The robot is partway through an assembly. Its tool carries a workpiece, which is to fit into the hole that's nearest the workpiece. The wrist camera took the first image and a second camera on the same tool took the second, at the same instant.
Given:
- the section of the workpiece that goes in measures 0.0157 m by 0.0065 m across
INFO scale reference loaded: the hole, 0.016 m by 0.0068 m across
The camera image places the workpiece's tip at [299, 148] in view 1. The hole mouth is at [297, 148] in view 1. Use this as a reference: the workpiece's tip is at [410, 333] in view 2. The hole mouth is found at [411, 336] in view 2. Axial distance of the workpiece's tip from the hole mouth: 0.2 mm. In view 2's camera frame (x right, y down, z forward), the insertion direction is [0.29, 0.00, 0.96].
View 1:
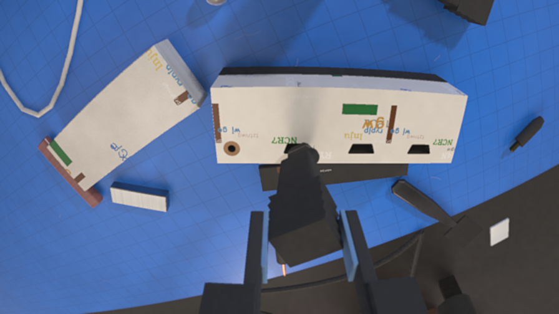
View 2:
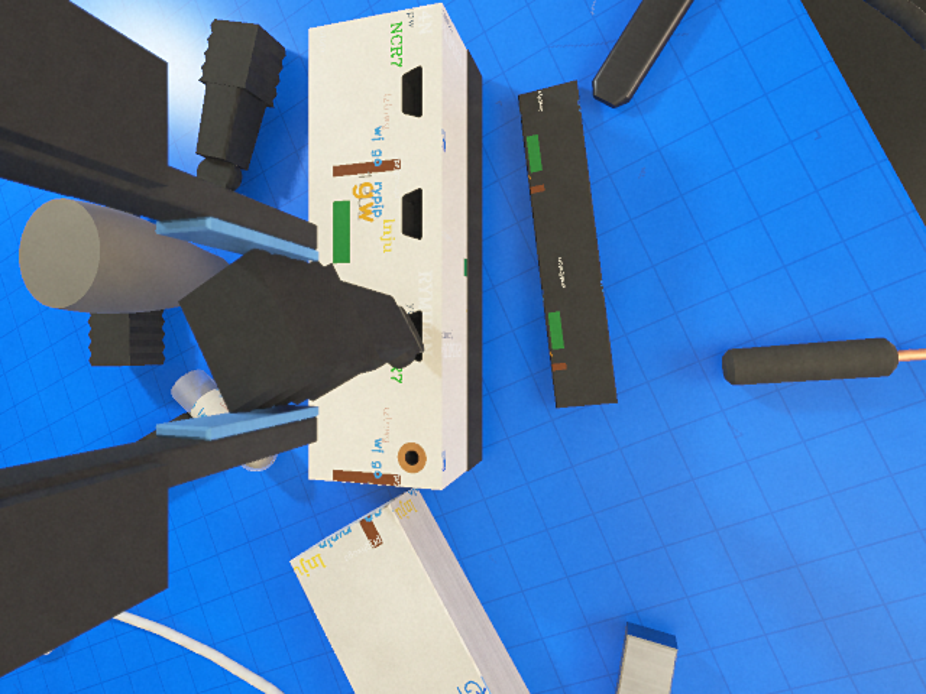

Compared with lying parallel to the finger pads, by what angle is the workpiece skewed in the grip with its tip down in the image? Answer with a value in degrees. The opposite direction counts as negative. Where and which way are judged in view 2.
-1

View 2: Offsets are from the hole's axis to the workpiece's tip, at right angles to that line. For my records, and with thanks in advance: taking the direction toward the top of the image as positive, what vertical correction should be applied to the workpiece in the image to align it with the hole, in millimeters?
-0.8 mm

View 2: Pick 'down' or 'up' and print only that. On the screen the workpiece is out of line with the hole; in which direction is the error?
up

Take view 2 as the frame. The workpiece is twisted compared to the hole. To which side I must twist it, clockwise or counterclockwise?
Clockwise

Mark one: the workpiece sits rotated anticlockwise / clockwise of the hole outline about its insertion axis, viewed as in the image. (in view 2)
anticlockwise

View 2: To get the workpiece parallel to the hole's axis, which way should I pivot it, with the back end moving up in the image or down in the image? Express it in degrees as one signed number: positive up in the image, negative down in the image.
+1
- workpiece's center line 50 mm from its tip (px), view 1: [303, 202]
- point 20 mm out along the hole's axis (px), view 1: [299, 166]
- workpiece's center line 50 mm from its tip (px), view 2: [322, 332]
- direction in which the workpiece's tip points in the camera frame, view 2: [0.29, -0.02, 0.96]
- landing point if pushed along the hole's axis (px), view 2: [410, 333]
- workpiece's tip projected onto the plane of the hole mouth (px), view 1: [299, 147]

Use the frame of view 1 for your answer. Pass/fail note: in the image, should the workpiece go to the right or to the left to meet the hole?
To the left

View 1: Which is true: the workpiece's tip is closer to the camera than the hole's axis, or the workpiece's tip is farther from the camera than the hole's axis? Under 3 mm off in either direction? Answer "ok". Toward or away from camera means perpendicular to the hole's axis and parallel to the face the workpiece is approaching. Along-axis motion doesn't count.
ok

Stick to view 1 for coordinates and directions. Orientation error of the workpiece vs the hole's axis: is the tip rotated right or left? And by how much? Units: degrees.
right, 1°
